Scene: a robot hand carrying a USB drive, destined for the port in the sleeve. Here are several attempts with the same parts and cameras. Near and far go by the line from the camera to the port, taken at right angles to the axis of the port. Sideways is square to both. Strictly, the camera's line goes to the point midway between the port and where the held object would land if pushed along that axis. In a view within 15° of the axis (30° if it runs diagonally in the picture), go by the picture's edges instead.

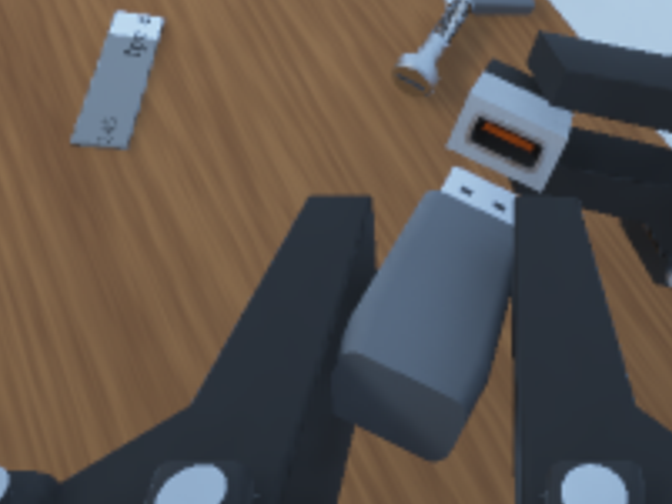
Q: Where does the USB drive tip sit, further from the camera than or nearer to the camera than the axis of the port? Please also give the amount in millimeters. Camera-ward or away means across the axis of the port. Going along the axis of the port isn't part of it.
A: 0.0 mm
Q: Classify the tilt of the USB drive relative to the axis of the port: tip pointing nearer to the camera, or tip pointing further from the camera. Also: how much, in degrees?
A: 0°

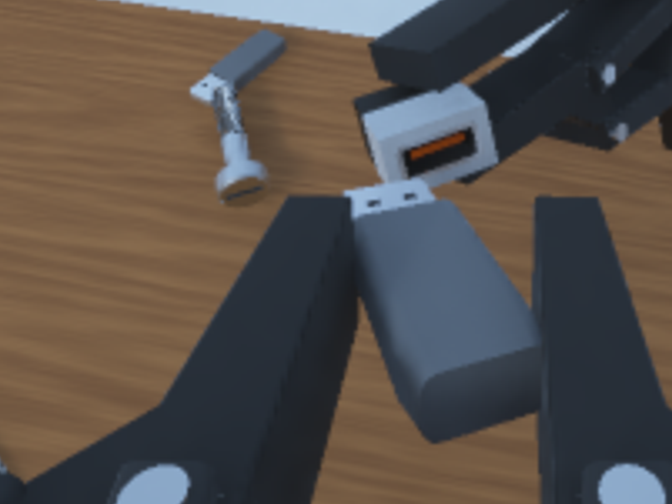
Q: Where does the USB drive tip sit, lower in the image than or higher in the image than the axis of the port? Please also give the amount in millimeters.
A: lower, 1.4 mm
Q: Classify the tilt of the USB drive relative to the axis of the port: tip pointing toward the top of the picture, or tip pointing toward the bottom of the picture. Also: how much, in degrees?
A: 0°
